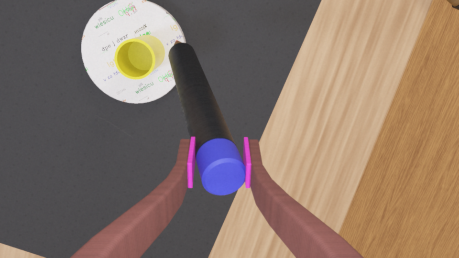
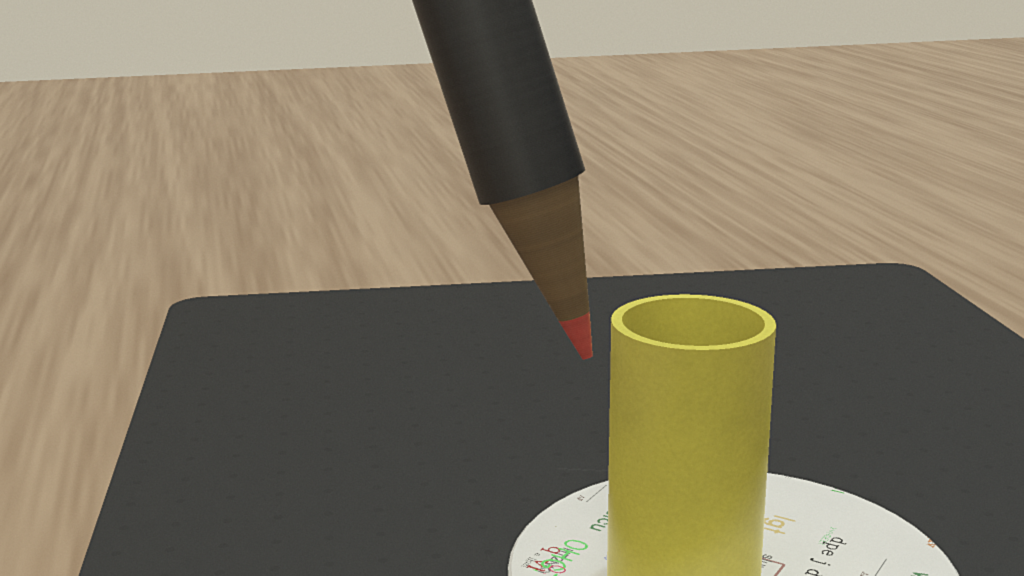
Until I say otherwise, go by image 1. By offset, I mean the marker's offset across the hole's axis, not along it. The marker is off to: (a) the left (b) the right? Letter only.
b
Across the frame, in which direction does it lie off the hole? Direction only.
right
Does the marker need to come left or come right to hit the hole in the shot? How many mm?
Left, 27.5 mm
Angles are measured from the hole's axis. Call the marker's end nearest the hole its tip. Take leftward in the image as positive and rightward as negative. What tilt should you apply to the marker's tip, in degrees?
-12°
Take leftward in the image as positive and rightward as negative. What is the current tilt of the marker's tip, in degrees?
12°
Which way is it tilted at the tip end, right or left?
left
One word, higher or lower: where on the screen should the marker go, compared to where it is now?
lower
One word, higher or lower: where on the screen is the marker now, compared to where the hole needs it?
higher
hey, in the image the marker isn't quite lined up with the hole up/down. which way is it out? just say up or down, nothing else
up
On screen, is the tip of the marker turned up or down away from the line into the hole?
up
